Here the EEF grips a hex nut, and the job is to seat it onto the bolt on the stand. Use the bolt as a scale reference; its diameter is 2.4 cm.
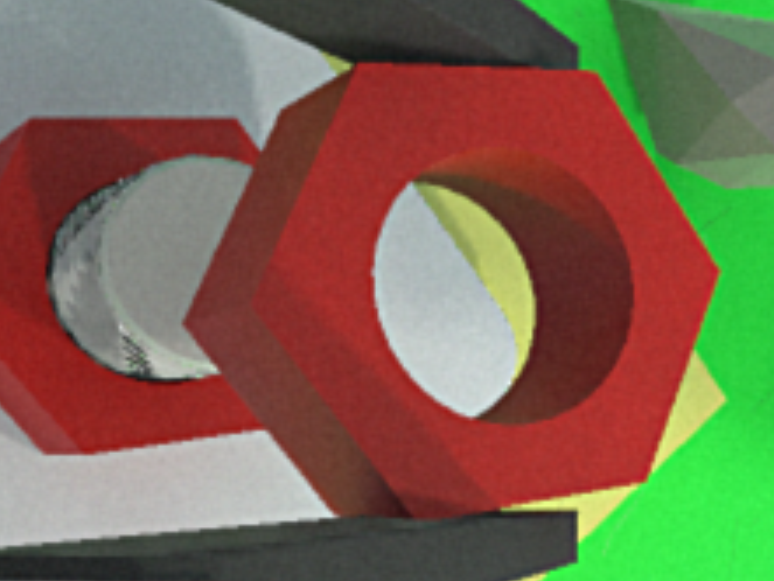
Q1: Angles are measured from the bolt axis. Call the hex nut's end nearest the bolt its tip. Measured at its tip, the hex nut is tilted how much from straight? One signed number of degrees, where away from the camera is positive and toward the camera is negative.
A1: +2°
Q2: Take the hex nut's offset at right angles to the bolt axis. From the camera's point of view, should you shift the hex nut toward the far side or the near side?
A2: The near side
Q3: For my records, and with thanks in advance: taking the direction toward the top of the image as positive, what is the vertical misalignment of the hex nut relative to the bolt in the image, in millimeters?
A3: -8.9 mm
